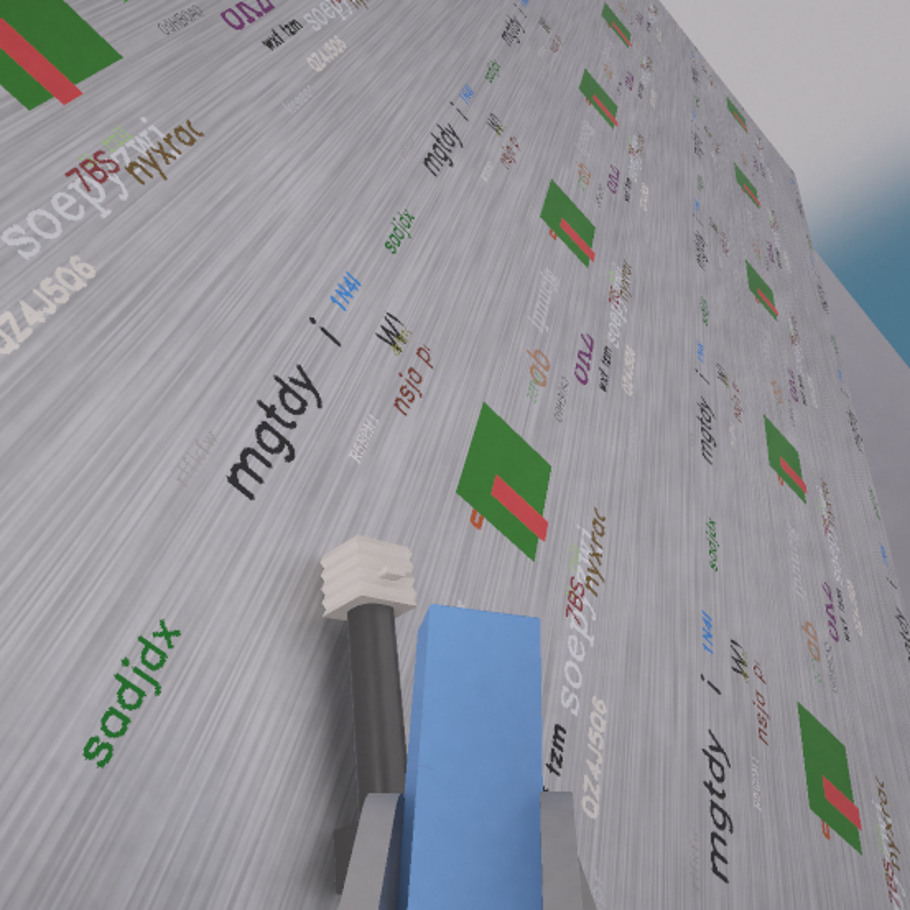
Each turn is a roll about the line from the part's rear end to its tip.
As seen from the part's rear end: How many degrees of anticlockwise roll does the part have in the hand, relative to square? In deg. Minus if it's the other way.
-16.9
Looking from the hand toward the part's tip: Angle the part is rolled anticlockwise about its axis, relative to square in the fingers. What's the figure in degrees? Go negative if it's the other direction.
-16.9
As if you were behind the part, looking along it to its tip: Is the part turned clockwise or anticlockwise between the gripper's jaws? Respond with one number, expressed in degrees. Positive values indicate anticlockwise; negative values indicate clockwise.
-16.9
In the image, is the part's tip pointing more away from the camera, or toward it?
Away
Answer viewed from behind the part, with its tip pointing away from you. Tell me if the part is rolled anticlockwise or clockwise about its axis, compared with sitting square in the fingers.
Clockwise
